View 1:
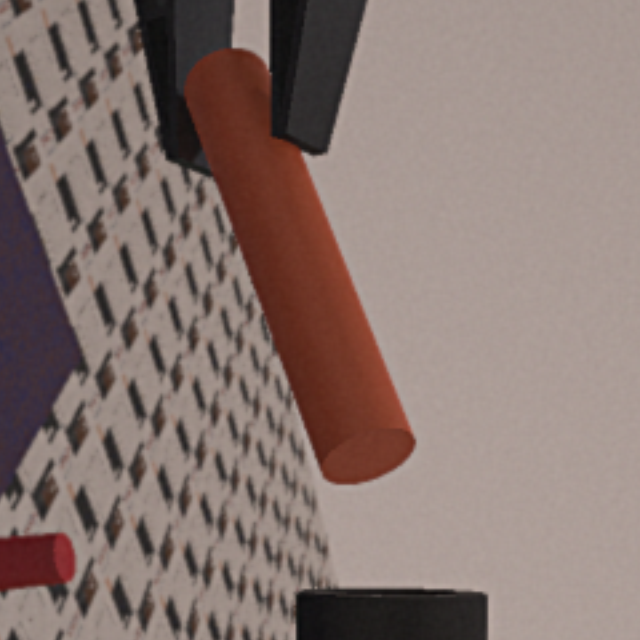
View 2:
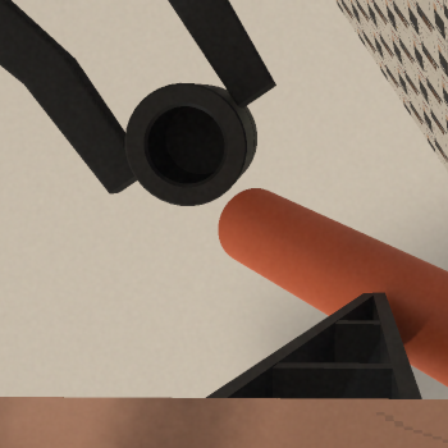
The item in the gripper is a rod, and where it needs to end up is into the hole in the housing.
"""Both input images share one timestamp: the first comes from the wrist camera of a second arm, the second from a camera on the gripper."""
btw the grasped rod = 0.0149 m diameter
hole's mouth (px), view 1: (392, 591)
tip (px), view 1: (368, 457)
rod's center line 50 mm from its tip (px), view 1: (269, 196)
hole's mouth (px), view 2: (185, 145)
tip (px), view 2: (252, 225)
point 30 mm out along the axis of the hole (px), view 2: (165, 153)
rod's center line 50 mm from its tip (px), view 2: (401, 303)
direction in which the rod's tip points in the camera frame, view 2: [-0.53, -0.32, 0.79]
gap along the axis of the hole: 18.9 mm
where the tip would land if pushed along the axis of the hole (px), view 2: (258, 214)
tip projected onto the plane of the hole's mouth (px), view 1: (367, 585)
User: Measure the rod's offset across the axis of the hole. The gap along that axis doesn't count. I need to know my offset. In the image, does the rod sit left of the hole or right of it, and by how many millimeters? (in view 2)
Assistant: Right of it, 14.8 mm
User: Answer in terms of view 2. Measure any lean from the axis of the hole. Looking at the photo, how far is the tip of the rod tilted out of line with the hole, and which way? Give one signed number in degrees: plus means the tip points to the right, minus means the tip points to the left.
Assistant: -30.5°
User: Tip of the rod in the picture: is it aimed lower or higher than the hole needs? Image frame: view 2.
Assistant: higher
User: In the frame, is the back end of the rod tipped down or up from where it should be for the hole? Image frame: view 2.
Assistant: down
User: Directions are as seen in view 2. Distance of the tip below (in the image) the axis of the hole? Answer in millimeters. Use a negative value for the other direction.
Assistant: 14.5
